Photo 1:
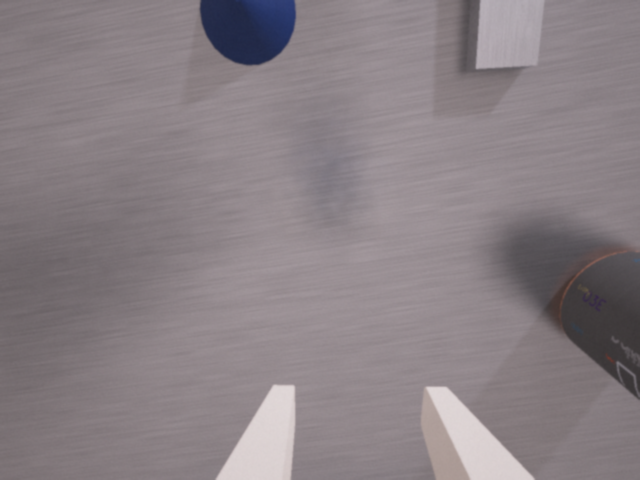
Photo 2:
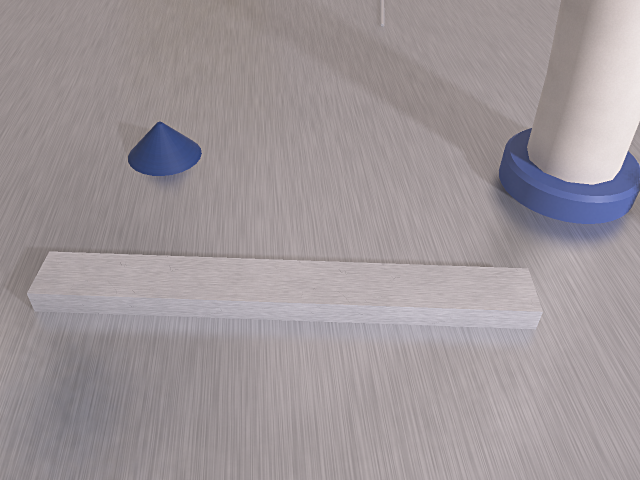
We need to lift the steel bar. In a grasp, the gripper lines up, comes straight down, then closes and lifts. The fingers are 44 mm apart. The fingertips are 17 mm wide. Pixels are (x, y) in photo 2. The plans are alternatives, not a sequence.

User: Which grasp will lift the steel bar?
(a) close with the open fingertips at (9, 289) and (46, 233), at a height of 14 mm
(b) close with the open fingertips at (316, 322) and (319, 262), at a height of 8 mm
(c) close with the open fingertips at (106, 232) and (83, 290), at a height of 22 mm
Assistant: (b)

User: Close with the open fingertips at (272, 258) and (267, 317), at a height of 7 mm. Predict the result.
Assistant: It's held firmly, and lifts cleanly.

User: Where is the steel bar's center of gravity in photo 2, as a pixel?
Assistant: (287, 289)
